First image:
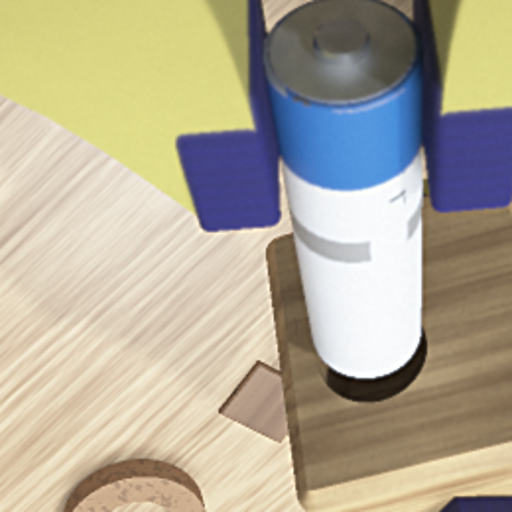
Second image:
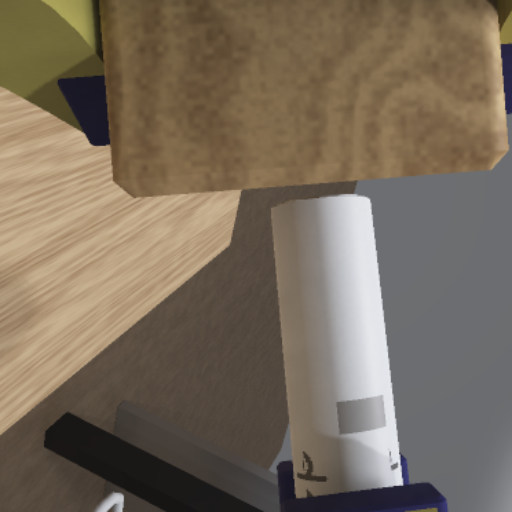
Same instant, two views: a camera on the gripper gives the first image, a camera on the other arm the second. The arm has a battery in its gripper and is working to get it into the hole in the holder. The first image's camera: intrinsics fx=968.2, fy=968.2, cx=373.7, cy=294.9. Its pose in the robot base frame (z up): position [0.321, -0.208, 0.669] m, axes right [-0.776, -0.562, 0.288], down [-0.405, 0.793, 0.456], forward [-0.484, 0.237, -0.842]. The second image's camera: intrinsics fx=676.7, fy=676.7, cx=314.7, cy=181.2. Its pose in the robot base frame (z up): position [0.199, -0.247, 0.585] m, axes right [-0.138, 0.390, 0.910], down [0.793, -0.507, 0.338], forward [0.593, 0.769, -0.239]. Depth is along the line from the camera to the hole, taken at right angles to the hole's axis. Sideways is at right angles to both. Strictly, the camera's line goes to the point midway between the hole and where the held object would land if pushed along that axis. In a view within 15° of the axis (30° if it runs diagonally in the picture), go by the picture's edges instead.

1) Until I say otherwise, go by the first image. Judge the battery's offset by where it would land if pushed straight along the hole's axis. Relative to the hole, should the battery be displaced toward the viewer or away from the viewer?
Toward the viewer
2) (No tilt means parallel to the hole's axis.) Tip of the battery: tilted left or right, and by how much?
Left by 10°
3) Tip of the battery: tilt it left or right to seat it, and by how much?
Right by 10°
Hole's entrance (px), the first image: (372, 351)
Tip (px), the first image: (366, 330)
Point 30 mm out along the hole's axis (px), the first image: (310, 223)
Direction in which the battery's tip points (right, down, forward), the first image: [0.04, 0.53, 0.85]
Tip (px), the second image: (320, 203)
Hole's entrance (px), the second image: (330, 182)
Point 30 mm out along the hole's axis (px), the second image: (347, 391)
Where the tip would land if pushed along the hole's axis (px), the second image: (318, 183)
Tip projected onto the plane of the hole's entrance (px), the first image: (371, 340)
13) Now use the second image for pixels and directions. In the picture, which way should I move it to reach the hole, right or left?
right
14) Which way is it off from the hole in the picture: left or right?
Left
